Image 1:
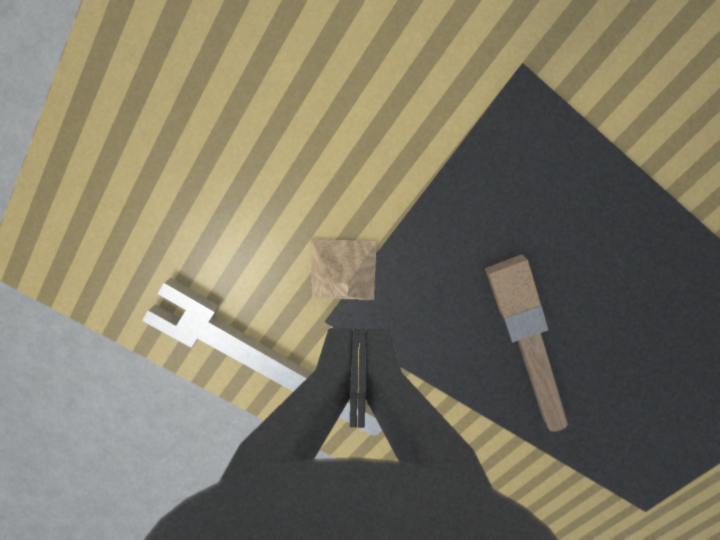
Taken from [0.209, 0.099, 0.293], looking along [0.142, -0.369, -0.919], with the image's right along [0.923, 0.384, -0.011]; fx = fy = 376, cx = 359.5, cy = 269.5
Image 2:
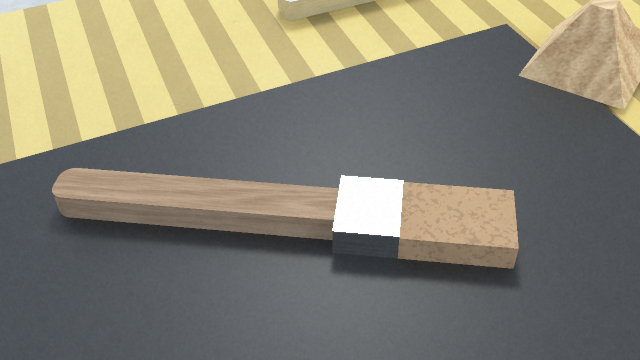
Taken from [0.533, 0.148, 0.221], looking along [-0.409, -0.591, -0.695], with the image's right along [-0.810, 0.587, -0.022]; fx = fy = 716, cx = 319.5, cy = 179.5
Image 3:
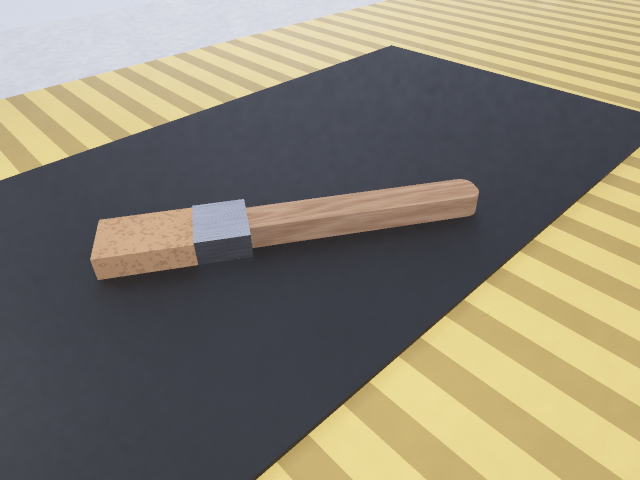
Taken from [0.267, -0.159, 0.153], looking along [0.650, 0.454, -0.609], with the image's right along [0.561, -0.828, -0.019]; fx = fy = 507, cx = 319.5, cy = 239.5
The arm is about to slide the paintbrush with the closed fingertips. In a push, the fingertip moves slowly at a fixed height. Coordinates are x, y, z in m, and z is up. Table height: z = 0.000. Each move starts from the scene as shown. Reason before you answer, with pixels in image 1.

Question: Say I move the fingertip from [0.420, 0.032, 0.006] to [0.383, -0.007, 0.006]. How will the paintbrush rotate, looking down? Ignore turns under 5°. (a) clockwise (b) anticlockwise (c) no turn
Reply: Center of mass: [530, 342]
Path: [564, 291] to [501, 314]
Looking along the push, its line passes 0.038 m right of the center of mass.
Pushing on the right turns it counterclockwise.
Answer: b

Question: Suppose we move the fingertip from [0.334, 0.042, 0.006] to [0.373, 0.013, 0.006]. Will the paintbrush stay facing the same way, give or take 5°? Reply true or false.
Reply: Center of mass: [530, 342]
Path: [480, 244] to [504, 290]
The line of the push goes through the center of mass.
That leaves almost no lever to turn it.
Answer: true

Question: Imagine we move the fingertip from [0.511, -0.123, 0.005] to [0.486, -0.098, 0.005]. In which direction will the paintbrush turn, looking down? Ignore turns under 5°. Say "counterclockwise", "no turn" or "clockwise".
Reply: Center of mass: [530, 342]
Path: [550, 445] to [543, 422]
Looking along the push, its line passes 0.008 m left of the center of mass.
The fingertip meets that side 43° from head-on, so it slides along it, and the force ends up near the center of mass.
Answer: no turn

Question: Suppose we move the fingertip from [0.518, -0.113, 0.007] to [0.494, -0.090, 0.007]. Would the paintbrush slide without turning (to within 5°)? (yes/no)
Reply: Center of mass: [530, 342]
Path: [562, 443] to [555, 420]
The line of the push goes through the center of mass.
That leaves almost no lever to turn it.
Answer: yes
